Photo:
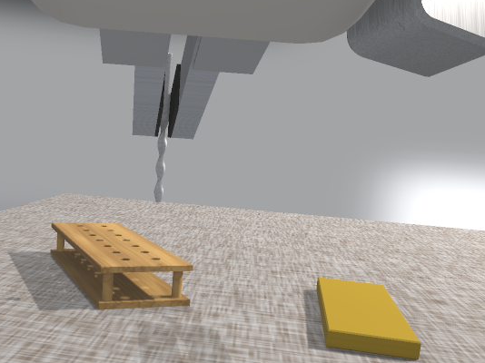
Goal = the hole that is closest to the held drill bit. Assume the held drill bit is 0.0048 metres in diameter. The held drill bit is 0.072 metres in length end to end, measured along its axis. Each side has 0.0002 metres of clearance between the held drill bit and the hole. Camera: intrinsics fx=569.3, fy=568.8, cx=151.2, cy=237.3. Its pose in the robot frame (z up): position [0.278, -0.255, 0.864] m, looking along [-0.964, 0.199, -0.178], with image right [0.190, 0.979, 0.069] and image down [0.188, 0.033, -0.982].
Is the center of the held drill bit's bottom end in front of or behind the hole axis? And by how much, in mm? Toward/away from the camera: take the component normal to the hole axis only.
Unclear from this view: probably between 5.0 mm in front and 6.0 mm behind. I'd look again from closer, or from another side.

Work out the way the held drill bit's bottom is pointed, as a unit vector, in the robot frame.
[0.00, 0.00, -1.00]

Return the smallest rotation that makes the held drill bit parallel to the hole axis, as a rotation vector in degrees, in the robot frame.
[0, 0, 0]

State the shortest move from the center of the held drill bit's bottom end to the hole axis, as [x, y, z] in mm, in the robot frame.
[-0.3, 0.7, 0.0]

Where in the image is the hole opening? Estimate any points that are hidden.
x=155, y=258

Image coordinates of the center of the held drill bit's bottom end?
x=158, y=202

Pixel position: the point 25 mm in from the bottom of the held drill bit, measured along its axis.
x=161, y=152

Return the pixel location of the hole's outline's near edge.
x=155, y=259

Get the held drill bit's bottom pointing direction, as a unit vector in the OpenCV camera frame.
[-0.07, 0.98, 0.18]

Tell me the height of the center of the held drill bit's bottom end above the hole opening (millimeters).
29.2

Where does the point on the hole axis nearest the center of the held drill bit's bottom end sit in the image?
x=159, y=202

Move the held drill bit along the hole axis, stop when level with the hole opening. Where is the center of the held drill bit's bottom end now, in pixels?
x=153, y=258
